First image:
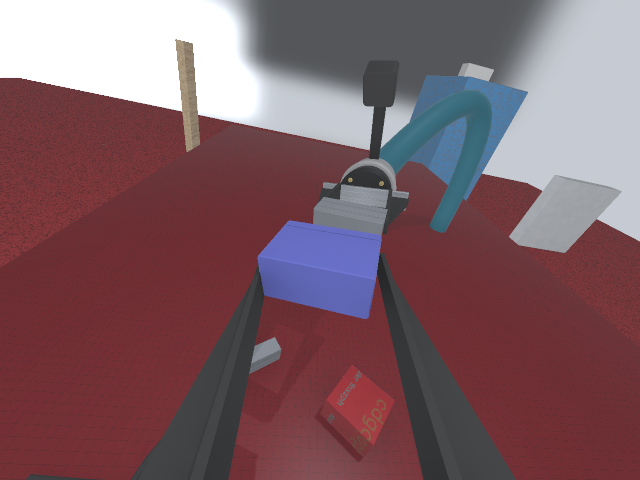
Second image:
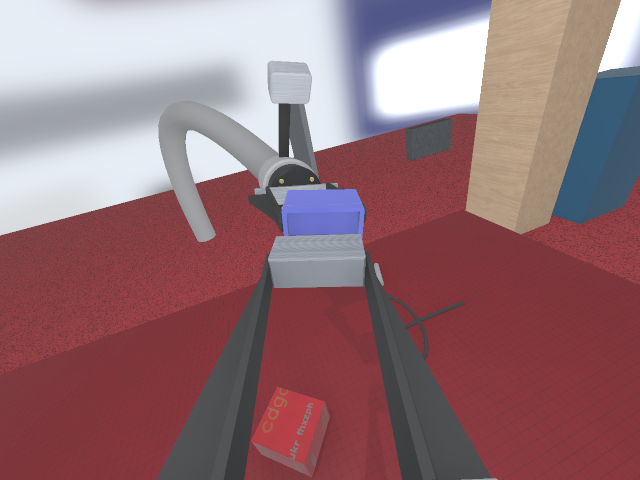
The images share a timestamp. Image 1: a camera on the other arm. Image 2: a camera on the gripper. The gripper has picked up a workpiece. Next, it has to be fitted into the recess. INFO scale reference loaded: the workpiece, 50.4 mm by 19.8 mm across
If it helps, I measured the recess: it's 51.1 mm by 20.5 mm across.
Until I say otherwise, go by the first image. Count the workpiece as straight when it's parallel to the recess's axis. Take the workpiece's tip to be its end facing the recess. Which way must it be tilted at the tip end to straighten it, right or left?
right
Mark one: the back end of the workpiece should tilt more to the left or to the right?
left
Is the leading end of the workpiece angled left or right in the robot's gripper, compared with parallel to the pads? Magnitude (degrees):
3 deg left
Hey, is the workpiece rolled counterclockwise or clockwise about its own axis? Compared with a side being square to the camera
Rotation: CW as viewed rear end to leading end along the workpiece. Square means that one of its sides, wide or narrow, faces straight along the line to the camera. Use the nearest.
Clockwise
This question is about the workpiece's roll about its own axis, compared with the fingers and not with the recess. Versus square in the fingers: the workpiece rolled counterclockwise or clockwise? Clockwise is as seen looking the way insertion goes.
Counterclockwise
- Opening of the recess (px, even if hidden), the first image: (331, 246)
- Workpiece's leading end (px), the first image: (345, 228)
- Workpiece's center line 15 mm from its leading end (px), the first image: (350, 219)
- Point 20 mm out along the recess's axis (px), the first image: (338, 230)
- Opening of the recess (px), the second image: (323, 225)
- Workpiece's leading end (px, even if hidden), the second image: (319, 248)
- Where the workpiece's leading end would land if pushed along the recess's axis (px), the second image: (318, 227)
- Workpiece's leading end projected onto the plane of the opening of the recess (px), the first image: (337, 249)
